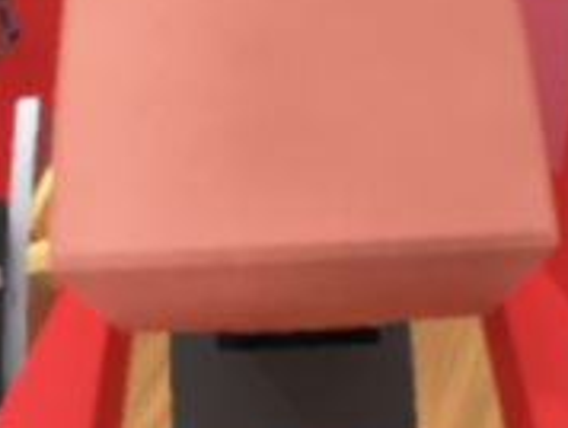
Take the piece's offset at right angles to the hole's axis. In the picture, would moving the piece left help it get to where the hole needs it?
Yes
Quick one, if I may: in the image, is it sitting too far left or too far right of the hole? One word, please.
right
